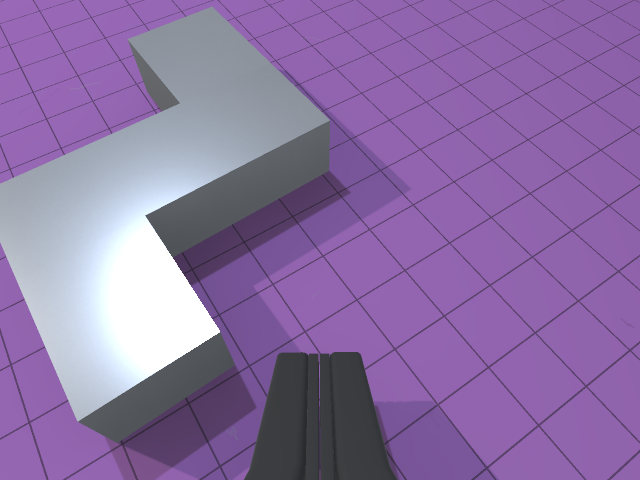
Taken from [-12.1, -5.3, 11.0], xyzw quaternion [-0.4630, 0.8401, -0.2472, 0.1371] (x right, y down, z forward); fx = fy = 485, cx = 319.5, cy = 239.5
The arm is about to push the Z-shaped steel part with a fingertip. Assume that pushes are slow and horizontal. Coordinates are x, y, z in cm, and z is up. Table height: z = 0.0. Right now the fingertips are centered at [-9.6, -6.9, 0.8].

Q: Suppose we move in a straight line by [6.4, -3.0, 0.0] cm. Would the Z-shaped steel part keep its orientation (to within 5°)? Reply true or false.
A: false

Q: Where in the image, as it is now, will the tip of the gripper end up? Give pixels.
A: [288, 142]

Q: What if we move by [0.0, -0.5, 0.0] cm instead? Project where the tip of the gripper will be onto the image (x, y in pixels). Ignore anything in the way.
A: [339, 371]

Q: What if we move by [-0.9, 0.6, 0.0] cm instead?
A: [315, 438]
